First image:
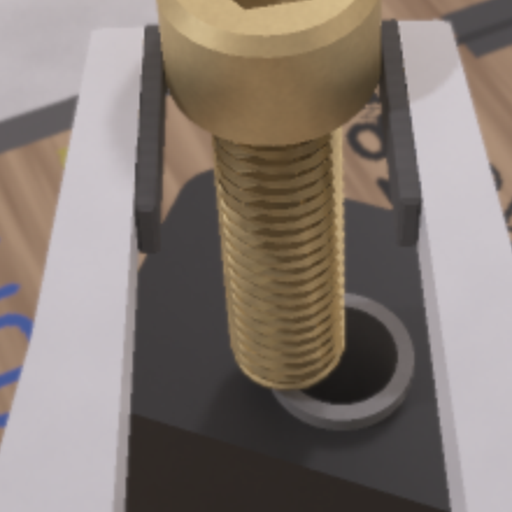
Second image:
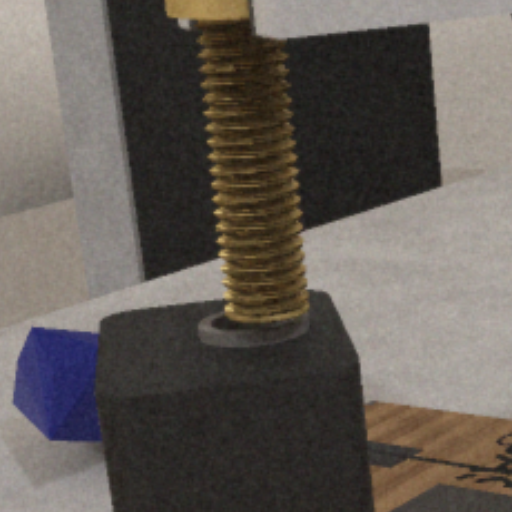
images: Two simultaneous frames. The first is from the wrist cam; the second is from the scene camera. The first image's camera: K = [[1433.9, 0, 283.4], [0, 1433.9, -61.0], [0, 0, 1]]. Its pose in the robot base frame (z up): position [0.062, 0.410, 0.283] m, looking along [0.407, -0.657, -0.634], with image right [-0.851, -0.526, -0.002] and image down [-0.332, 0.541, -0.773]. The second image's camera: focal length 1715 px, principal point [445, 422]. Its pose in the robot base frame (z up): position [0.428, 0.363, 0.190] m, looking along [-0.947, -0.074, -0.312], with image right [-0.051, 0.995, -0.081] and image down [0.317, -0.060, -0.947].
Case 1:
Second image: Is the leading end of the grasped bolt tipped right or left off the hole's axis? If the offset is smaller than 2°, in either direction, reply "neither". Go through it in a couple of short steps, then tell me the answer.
Leading end at [267, 312]
50 mm back along its center line: [241, 36]
If it were straight, that would be at [235, 36]
The difference has a component of 5.5 px right
At about 5.74 px/mm, that's 5.5 / 5.74 = 1.0 mm
Its rear end leans asin(1.0 / 50) = 1° that way, so its leading end points left
Answer: neither

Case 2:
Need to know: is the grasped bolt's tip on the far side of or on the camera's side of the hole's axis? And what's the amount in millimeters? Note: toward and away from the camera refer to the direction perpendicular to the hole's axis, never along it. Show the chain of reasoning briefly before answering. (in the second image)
The second image: leading end at [267, 312], hole at [253, 319]
The first image: leading end at [287, 343], hole at [339, 354]
Let g be the gap along the axis, d the offset away from the second image's camera, and s the offset to the right in the second image
s ≈ 2.8 mm
In the second image it looks 1.0 mm out along the axis: 0.97 g + 0.24 d = 1.0
In the first image it looks -7.3 mm across the axis (right is positive): 0.95 d - 0.3 s = -7.3
Solving: g = 2.7 mm, d = -6.8 mm
Answer: Camera's side, 6.8 mm

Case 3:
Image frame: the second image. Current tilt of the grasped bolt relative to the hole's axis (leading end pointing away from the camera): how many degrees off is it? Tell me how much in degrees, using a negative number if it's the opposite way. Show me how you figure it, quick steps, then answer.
If it were straight, the grasped bolt would be seen about 76° from end-on
It's seen about 75° from end-on
Its rear end leans 76 - 75 = 1° towards the camera, so its leading end points away from the camera
Answer: 1

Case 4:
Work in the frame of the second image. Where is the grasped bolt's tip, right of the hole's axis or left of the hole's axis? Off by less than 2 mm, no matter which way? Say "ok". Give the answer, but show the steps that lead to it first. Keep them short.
Leading end at [267, 312], hole at [253, 319]
Gap along the axis ≈ 2.7 mm
Pushed straight in, it lands at [269, 326]
Its miss has a component of 15.1 px right
Scale that way ≈ 5.38 px/mm
Offset = 15.1 / 5.38 = 2.8 mm
Answer: Right
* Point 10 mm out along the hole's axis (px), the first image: [341, 310]
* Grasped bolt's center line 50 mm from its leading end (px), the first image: [274, 93]
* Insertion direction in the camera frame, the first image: [0.00, 0.77, 0.63]
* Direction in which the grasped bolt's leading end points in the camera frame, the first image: [0.03, 0.77, 0.64]
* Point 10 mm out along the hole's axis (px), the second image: [247, 267]
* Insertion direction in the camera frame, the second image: [0.08, 0.95, 0.31]
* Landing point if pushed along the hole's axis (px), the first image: [287, 355]

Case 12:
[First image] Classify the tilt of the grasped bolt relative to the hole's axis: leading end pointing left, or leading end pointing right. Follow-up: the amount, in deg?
Right, 2°

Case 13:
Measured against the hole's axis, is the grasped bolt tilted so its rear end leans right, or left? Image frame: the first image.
Left

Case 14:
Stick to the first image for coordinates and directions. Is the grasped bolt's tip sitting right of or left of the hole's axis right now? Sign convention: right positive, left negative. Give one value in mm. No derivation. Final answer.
-7.3
